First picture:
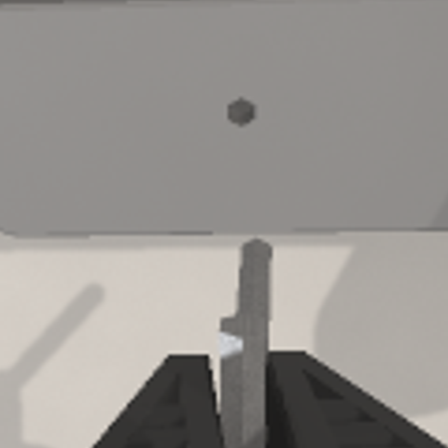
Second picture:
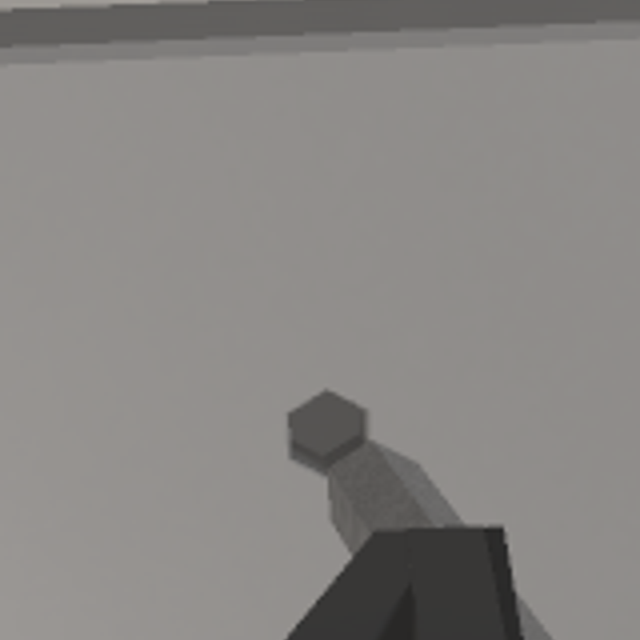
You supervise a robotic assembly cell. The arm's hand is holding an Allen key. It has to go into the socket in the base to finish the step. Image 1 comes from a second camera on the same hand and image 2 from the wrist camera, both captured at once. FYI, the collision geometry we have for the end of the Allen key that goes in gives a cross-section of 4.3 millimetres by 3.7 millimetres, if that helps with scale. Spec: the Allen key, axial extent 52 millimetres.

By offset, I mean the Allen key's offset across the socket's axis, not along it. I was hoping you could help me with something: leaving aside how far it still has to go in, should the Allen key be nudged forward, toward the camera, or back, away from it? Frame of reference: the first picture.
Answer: forward

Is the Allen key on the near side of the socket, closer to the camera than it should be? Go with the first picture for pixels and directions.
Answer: No

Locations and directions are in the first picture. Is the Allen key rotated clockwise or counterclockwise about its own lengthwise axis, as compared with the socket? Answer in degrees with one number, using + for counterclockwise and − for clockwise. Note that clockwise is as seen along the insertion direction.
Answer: 0.0
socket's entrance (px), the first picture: (241, 112)
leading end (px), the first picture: (256, 252)
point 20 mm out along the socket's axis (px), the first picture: (248, 159)
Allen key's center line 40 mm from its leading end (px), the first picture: (246, 436)
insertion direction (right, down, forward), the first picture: [0.06, -0.40, 0.91]
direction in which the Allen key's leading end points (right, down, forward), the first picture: [0.14, -0.41, 0.90]
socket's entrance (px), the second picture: (328, 434)
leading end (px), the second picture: (372, 489)
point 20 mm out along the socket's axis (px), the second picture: (355, 532)
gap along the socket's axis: 37 mm
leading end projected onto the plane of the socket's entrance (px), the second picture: (319, 317)
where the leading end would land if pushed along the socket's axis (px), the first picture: (243, 150)
